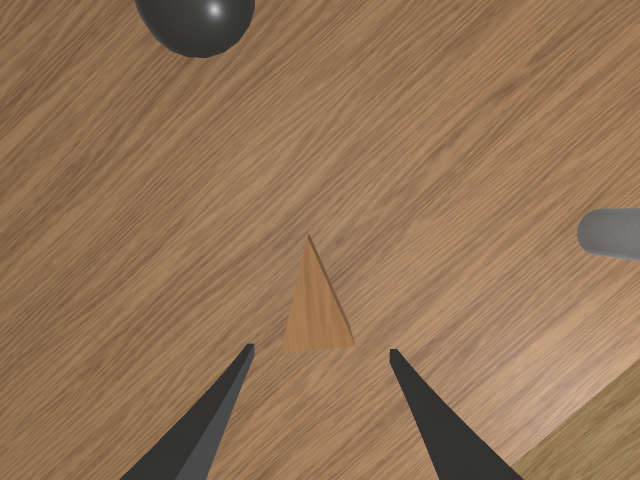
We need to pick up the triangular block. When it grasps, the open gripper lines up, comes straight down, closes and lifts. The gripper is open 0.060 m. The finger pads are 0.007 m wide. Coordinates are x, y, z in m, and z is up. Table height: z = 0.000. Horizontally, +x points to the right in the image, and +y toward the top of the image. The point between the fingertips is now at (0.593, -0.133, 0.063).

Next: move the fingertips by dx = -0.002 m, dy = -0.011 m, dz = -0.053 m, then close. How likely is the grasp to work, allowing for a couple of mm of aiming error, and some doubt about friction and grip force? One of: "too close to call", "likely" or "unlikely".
too close to call
